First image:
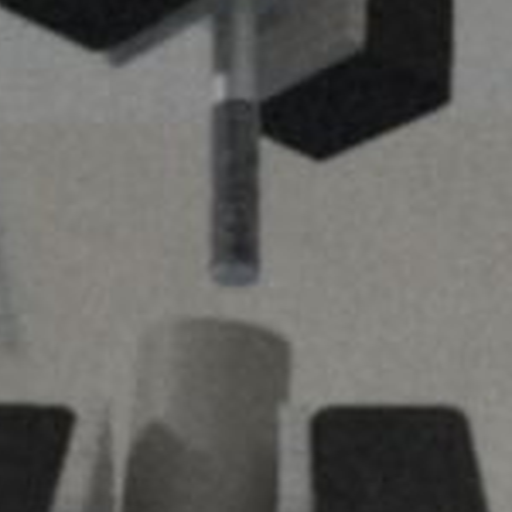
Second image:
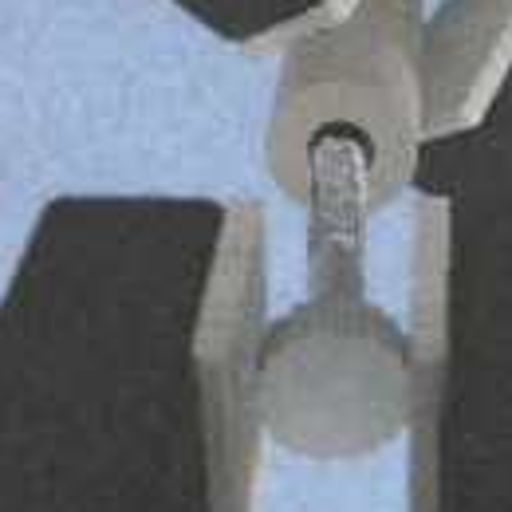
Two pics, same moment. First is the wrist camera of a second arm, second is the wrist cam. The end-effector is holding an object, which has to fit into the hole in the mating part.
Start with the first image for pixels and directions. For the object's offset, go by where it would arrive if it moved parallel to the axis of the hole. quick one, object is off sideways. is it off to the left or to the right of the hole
to the right
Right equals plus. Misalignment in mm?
1.1 mm
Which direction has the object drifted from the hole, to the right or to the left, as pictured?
It has drifted to the right.
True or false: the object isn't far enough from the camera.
True
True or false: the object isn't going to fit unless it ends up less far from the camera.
False
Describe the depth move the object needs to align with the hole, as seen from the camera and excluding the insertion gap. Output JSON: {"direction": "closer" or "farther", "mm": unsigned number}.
{"direction": "farther", "mm": 1.6}
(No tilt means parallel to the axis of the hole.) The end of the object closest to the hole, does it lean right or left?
It leans right.
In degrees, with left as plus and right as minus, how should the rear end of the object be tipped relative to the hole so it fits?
-4°
